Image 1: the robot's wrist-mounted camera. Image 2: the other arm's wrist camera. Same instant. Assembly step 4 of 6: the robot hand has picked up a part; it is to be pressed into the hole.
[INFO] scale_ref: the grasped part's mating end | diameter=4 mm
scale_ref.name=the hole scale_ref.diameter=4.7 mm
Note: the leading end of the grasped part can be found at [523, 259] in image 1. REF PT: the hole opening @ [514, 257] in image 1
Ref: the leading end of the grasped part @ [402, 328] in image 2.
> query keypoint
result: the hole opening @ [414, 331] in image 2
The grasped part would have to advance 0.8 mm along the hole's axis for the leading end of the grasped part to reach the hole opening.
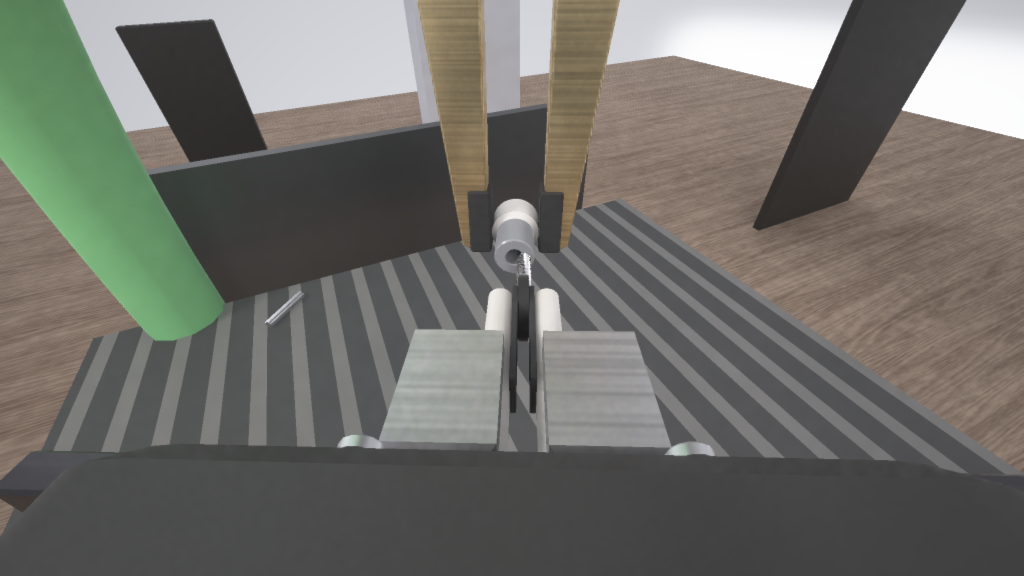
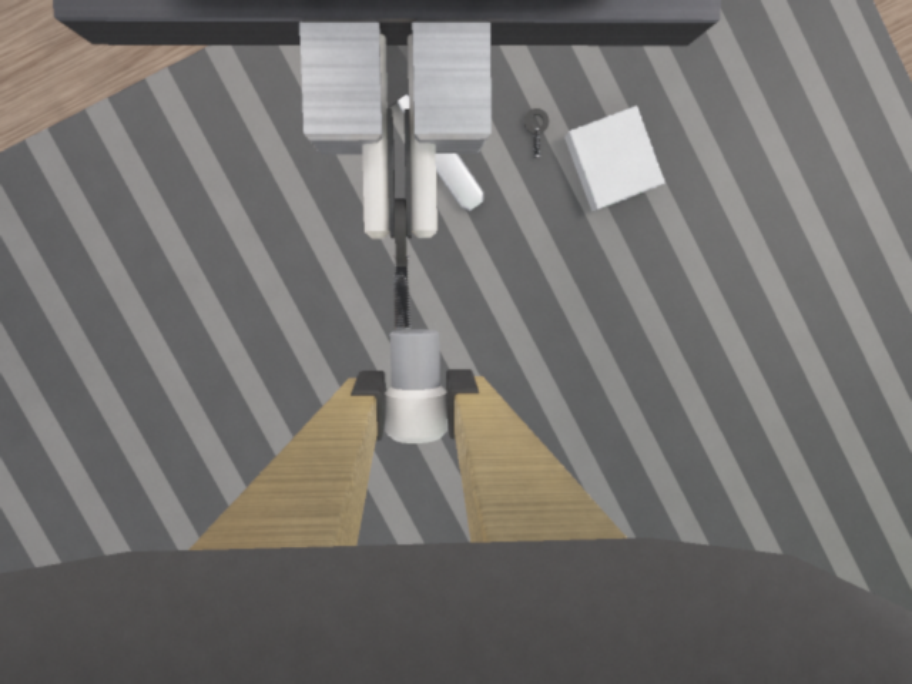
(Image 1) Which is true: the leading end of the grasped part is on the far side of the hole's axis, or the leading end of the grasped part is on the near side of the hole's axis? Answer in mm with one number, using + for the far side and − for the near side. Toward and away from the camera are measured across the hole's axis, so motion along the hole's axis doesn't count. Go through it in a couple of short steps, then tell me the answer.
Image 1: tip at [523, 259], hole at [514, 257]
Image 2: tip at [402, 328], hole at [414, 331]
Let g be the gap along the axis, d the offset away from image 1's camera, and s the offset to the right in image 1
s ≈ 2.6 mm
In image 1 it looks 0.3 mm out along the axis: 0.53 g + 0.85 d - 0.02 s = 0.3
In image 2 it looks 0.8 mm out along the axis: 1.0 g + 0.1 d = 0.8
Solving: g = 0.8 mm, d = -0.1 mm
=> -0.1
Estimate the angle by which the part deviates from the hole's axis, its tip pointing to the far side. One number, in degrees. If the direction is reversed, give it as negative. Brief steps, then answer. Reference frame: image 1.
If it were straight, the part would be seen about 32° from end-on
It's seen about 32° from end-on
Its tail end leans 32 - 32 = 0°
=> 0
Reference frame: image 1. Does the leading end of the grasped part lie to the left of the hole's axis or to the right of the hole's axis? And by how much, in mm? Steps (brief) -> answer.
Tip at [523, 259], hole at [514, 257]
Gap along the axis ≈ 0.8 mm
Pushed straight in, it lands at [523, 257]
Its miss has a component of 9.6 px right
Scale that way ≈ 3.69 px/mm
Offset = 9.6 / 3.69 = 2.6 mm
=> Right, 2.6 mm
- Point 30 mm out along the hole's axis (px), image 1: [511, 333]
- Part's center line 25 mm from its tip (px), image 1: [523, 319]
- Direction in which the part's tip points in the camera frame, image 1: [0.04, -0.59, 0.81]
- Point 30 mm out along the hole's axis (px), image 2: [411, 195]
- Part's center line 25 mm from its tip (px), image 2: [400, 214]
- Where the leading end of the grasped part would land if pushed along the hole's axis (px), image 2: [402, 332]
